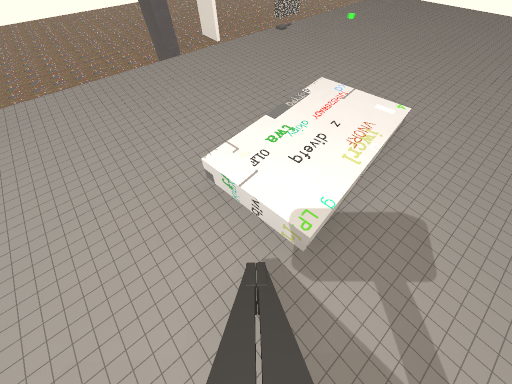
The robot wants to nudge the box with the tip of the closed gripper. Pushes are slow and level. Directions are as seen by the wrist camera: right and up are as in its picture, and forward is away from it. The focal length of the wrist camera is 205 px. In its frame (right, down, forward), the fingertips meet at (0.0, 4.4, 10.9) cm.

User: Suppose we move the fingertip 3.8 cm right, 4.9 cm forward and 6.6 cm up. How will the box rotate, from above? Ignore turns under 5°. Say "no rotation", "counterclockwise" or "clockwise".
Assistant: no rotation

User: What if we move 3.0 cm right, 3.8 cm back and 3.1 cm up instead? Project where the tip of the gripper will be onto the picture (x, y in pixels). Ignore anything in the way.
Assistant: (343, 230)

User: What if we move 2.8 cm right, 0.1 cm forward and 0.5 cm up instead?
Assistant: (308, 264)
